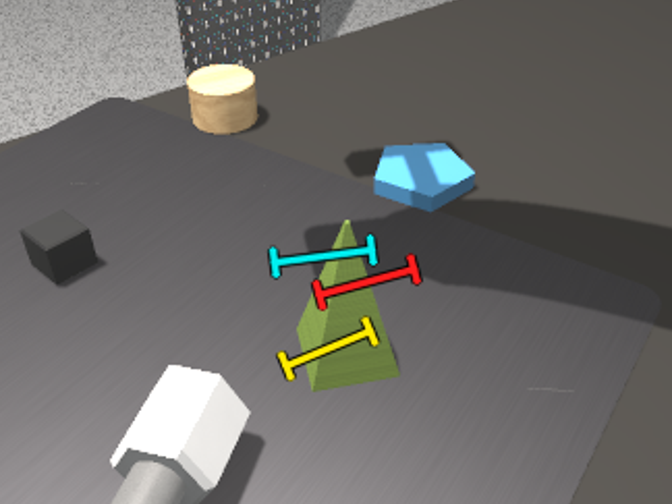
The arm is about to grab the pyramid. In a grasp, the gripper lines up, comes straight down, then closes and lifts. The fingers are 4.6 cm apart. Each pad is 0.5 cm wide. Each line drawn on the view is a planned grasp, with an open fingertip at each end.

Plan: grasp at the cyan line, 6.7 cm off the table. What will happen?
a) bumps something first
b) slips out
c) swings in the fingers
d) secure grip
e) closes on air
d
